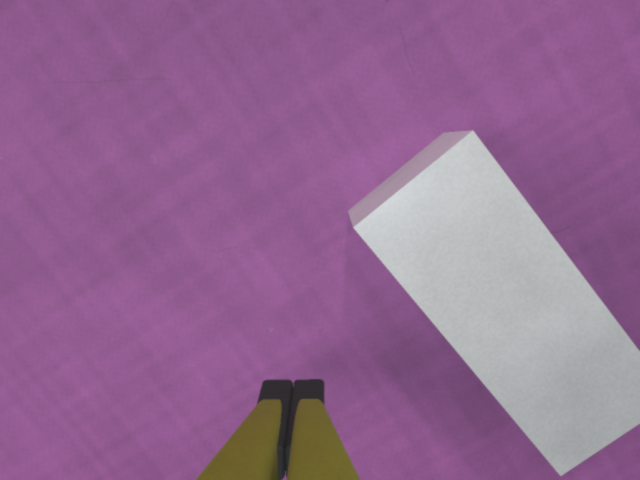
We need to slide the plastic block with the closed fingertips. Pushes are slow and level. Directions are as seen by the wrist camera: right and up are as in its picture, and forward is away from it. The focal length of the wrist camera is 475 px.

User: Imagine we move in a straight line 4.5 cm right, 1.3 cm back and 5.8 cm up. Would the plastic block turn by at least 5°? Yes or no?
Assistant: Yes
